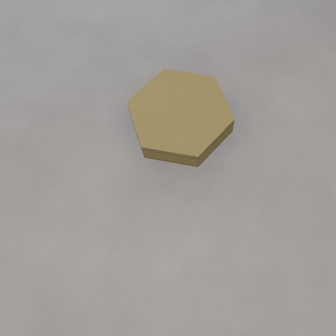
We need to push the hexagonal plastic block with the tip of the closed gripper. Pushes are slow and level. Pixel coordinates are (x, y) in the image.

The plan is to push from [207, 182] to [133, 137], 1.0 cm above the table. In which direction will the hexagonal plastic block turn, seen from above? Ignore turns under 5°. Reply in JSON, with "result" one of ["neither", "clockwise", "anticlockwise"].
{"result": "clockwise"}
